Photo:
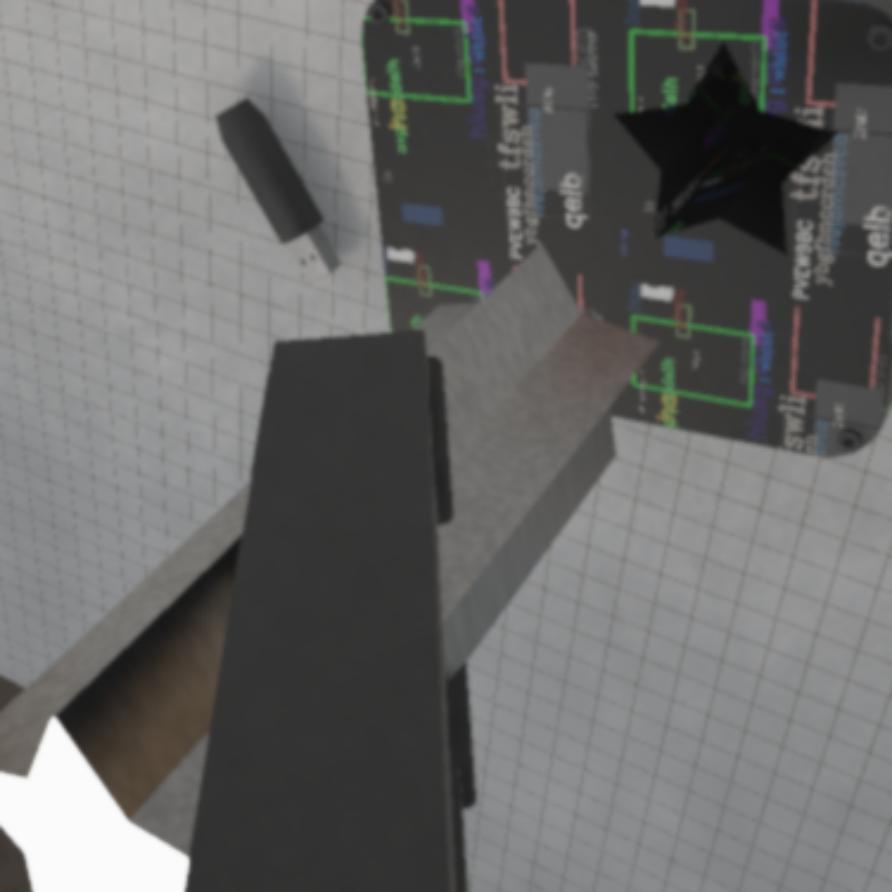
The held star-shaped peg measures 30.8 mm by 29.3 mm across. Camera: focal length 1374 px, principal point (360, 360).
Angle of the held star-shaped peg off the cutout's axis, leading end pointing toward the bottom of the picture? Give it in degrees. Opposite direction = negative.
-0.7
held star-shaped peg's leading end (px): (546, 356)
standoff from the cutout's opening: 72 mm
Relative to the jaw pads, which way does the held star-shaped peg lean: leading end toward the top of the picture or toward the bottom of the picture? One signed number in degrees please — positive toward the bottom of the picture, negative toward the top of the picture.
-0.8
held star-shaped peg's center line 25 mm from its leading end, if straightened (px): (459, 452)
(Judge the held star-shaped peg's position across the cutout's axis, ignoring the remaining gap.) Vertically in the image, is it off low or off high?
Low
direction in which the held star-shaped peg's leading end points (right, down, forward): [0.51, -0.46, 0.73]
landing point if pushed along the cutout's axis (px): (720, 164)
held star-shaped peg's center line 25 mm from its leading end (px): (459, 454)
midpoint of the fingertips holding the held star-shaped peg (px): (373, 536)
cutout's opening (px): (720, 158)
